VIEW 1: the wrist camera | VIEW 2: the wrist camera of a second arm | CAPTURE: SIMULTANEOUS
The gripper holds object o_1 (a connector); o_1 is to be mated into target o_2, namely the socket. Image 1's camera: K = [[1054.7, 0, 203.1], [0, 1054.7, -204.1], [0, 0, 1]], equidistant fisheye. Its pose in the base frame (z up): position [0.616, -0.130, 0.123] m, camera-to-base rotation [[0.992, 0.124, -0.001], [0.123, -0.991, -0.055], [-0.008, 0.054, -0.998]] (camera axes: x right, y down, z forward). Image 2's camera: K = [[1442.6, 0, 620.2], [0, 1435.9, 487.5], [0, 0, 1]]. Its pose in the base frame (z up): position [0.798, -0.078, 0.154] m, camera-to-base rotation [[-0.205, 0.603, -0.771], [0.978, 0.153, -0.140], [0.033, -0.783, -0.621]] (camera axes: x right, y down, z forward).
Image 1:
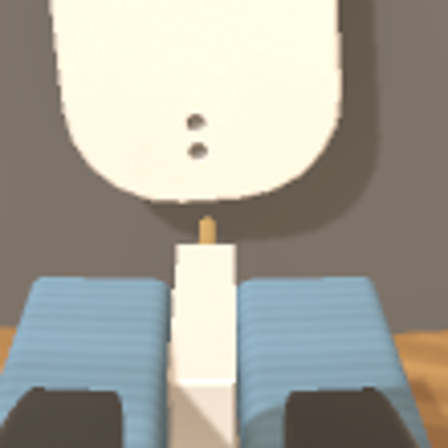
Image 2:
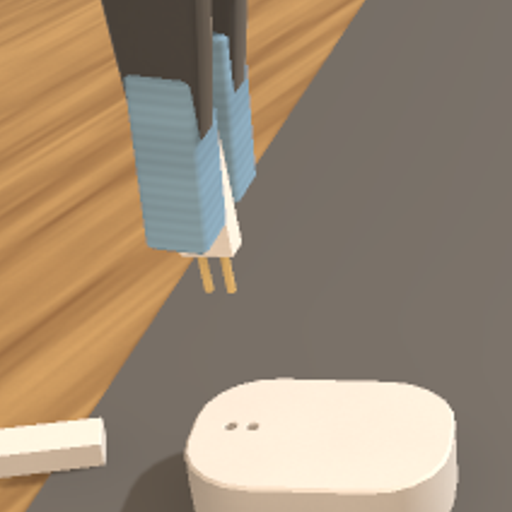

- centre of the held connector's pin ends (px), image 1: [207, 241]
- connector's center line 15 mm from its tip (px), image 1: [204, 339]

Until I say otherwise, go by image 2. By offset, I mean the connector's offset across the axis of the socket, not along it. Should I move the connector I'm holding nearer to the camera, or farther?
I should move it farther.

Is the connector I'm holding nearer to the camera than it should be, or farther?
It's nearer than it should be.
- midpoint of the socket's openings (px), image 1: [197, 138]
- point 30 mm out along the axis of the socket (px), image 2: [215, 267]
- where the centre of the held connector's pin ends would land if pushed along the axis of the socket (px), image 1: [208, 132]
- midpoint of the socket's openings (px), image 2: [241, 426]
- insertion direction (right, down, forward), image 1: [0.01, -0.05, 1.00]
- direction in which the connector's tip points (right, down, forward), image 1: [0.02, -0.11, 0.99]
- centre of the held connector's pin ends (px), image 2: [220, 290]
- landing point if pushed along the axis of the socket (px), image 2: [243, 430]
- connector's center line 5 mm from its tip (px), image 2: [214, 261]
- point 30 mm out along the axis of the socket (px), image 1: [192, 265]

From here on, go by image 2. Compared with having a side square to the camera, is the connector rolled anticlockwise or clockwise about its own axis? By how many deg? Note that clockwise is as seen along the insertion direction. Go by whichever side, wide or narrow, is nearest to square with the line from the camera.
Can't tell exactly from this view: somewhere between 44 degrees clockwise and 11 degrees clockwise. I'd look again from closer, or from another side.

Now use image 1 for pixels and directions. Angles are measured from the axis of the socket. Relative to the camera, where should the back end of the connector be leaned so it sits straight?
Toward the camera
